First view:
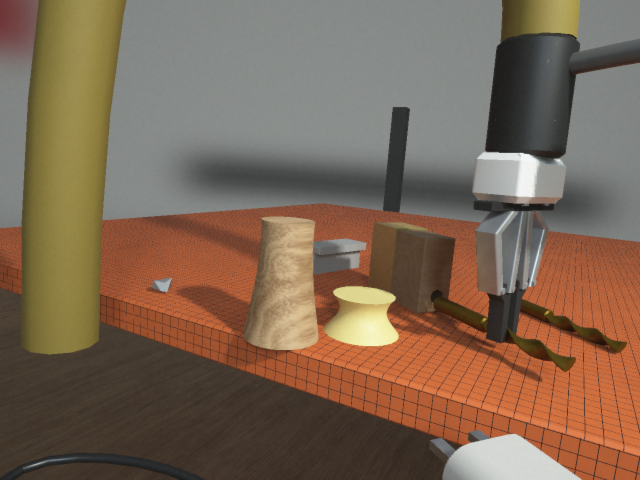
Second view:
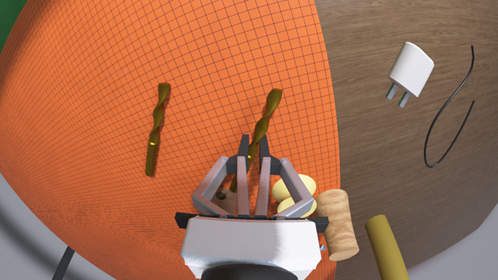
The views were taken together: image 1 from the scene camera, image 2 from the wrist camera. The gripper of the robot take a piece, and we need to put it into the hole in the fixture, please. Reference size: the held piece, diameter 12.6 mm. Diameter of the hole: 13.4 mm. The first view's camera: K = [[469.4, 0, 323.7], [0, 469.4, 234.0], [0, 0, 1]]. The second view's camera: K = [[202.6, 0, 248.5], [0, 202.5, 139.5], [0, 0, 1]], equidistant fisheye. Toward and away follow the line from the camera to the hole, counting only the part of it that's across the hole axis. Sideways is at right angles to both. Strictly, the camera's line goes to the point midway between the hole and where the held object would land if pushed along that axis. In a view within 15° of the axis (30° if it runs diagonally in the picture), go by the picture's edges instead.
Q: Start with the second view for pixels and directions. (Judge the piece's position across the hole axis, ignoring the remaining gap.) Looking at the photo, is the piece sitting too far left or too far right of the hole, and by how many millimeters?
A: Too far right, 12 mm

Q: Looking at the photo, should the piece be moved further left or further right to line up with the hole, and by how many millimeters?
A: Further left, 12 mm

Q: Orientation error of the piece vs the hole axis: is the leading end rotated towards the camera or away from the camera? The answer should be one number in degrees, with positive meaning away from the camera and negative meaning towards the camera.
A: 0.0

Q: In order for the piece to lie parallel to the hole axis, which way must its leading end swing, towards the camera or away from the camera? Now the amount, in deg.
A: 0.0°
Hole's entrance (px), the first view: [437, 297]
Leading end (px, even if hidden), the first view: [438, 302]
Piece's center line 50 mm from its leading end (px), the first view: [477, 321]
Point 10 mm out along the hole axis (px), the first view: [443, 300]
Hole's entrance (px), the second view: [221, 195]
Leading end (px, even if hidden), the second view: [234, 189]
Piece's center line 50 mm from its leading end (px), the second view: [247, 160]
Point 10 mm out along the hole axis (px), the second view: [222, 190]
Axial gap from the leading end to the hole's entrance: 18 mm
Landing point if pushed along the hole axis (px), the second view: [230, 198]
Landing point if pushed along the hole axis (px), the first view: [426, 297]
